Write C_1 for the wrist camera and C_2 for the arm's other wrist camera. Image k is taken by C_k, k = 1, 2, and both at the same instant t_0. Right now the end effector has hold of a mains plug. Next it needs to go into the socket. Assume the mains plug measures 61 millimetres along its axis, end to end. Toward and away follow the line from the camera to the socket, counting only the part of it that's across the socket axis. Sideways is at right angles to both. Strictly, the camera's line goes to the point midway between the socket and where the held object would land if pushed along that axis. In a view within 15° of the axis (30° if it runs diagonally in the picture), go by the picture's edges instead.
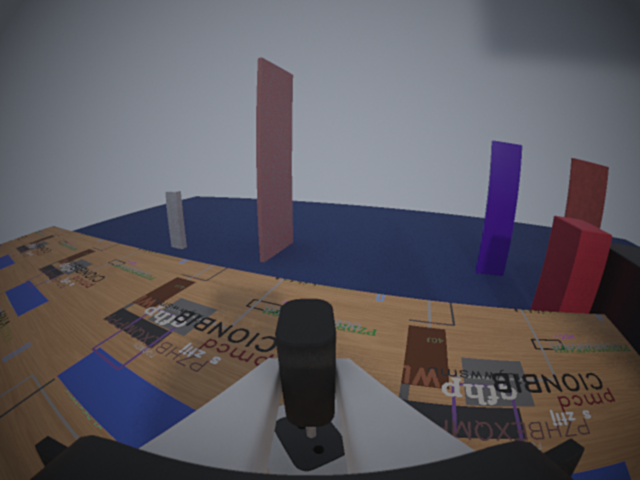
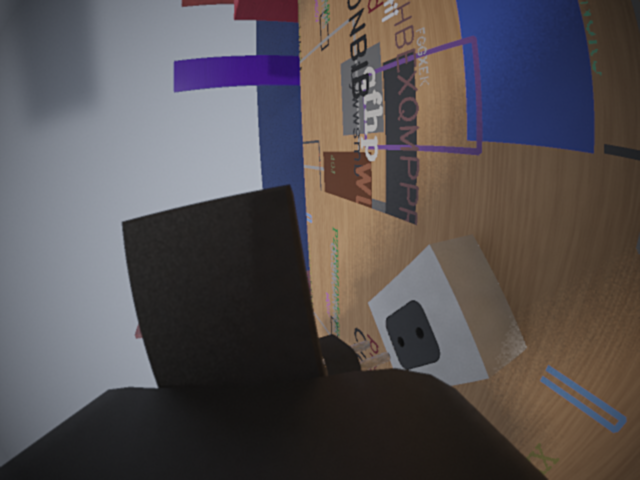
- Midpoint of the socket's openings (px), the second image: (409, 337)
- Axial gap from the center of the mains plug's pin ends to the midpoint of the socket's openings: 19.4 mm
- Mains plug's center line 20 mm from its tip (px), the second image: (337, 363)
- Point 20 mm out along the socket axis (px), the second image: (375, 351)
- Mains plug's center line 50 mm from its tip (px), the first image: (307, 341)
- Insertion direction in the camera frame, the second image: [0.92, -0.16, 0.35]
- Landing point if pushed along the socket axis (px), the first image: (312, 439)
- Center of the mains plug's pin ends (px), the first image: (311, 419)
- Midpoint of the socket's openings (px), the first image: (310, 437)
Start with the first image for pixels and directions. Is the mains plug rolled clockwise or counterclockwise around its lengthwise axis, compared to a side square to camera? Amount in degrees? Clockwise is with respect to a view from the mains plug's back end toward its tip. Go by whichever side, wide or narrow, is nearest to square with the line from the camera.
Clockwise, 3 degrees
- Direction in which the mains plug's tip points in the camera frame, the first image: [0.01, 0.97, 0.26]
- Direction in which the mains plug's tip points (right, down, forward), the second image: [0.93, -0.18, 0.31]
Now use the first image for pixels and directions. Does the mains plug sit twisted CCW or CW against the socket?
It sits twisted 28° CW.
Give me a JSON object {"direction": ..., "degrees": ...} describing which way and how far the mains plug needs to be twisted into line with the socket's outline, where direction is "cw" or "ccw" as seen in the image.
{"direction": "ccw", "degrees": 28}
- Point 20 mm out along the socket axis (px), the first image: (309, 416)
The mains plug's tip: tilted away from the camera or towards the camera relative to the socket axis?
Towards
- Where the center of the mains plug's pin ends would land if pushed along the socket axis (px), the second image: (411, 336)
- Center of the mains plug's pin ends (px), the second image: (377, 349)
